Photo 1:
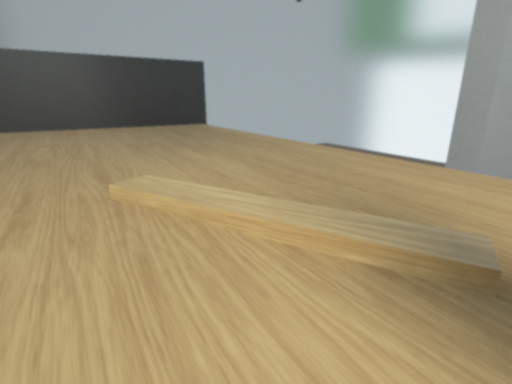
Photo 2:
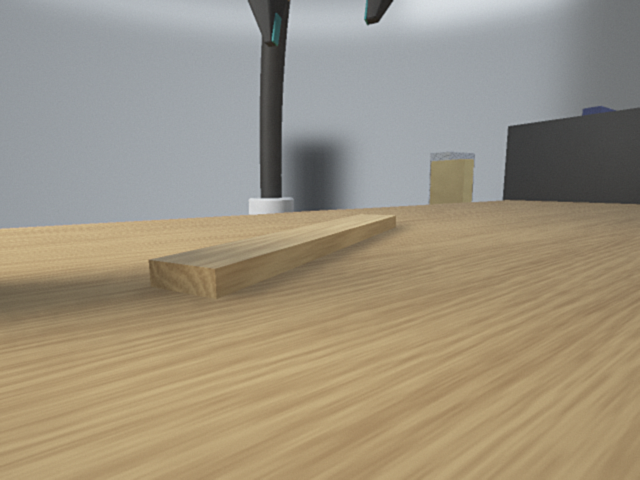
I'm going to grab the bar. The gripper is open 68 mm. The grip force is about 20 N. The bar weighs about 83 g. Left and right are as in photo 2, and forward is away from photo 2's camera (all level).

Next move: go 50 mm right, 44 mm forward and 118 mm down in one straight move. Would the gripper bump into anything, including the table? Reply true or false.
false
